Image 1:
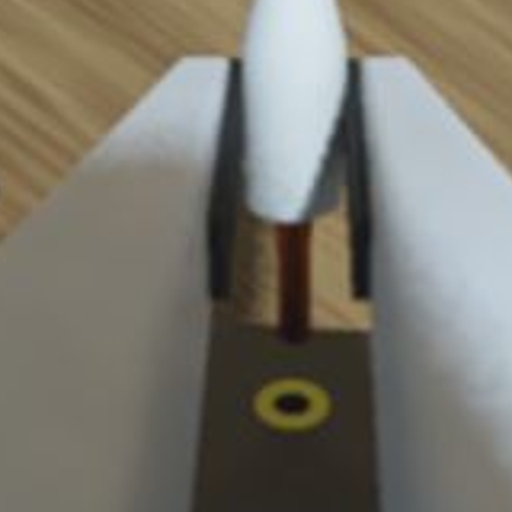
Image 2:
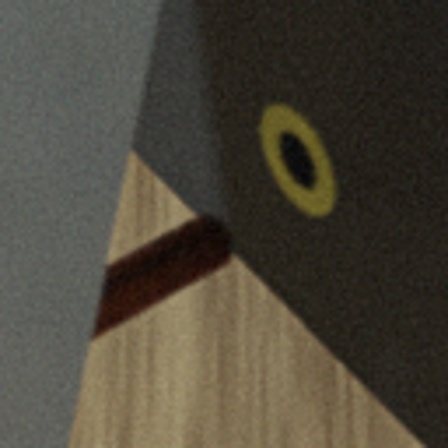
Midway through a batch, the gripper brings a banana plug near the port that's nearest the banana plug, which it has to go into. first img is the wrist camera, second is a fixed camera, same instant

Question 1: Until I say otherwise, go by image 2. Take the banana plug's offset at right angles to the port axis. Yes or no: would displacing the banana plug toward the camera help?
Yes
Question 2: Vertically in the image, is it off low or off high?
Low
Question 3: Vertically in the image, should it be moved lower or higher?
Higher
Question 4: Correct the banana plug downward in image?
No
